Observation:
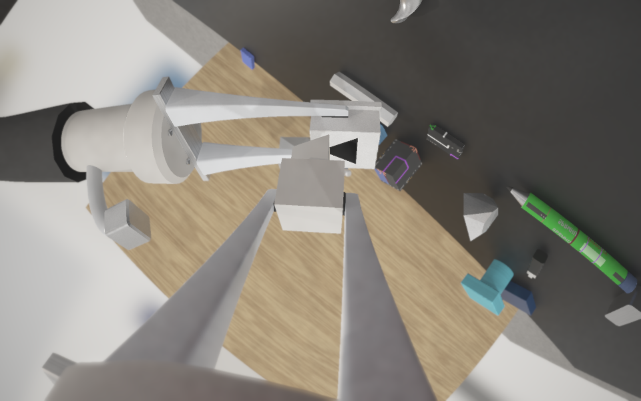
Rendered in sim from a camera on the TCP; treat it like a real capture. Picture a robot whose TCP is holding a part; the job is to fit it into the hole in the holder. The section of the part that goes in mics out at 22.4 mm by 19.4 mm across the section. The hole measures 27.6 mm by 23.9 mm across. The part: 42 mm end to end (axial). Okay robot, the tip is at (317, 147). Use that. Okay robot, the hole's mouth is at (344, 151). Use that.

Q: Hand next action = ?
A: Shift the part 16 mm right and 30 mm to the far side. Then push it straight in.

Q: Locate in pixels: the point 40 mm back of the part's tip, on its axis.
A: (310, 216)

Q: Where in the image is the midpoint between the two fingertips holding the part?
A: (312, 194)

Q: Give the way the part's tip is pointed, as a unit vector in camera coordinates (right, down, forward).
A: [0.07, -0.88, 0.47]

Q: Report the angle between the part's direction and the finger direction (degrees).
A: 36.3°

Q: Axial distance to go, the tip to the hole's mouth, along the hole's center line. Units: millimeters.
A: 22 mm

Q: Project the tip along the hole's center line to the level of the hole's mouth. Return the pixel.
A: (320, 116)

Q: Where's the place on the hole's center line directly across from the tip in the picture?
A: (343, 180)
